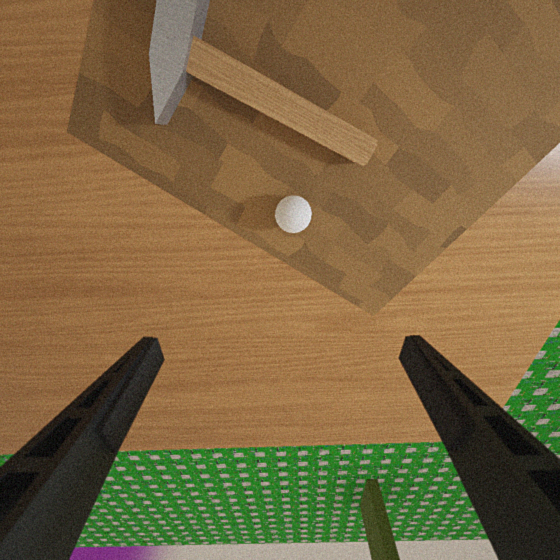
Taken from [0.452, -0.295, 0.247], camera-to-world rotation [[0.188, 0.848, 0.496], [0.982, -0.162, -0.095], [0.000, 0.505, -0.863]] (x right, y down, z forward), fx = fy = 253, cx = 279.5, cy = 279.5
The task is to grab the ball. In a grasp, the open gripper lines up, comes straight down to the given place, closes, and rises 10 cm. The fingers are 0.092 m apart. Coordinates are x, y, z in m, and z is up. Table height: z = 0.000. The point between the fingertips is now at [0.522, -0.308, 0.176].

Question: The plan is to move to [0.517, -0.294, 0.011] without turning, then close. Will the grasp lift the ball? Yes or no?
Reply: Yes
